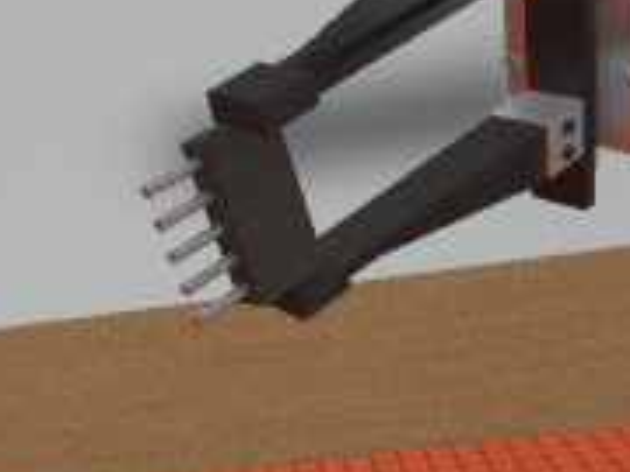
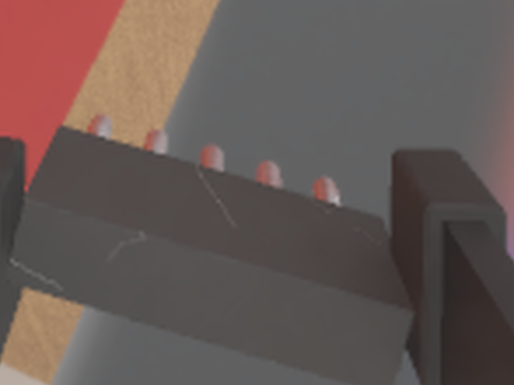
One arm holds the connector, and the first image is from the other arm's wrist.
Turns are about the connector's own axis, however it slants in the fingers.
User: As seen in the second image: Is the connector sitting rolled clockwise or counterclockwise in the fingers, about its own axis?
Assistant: Clockwise
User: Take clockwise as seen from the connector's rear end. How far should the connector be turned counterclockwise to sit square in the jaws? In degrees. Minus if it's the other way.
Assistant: +13.7
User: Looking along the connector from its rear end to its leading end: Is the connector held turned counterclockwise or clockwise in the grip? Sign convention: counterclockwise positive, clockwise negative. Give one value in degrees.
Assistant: -13.7
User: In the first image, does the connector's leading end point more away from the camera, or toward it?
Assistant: Toward
